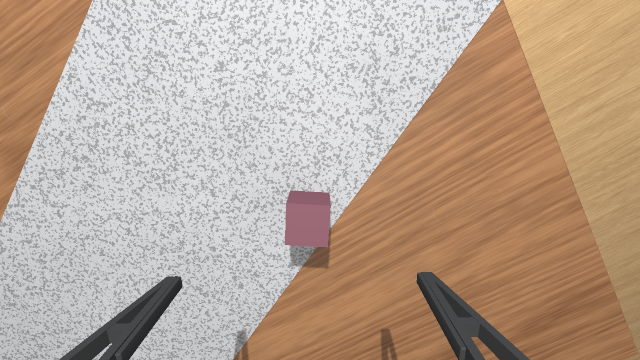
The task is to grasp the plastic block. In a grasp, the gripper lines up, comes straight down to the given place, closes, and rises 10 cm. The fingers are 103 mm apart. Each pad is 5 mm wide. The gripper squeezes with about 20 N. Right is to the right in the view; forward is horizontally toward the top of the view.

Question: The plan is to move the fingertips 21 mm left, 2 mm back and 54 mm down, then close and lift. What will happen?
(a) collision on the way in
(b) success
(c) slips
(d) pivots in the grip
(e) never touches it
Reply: e

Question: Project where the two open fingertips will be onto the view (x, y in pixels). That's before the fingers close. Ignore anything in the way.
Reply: (188, 231) and (354, 228)
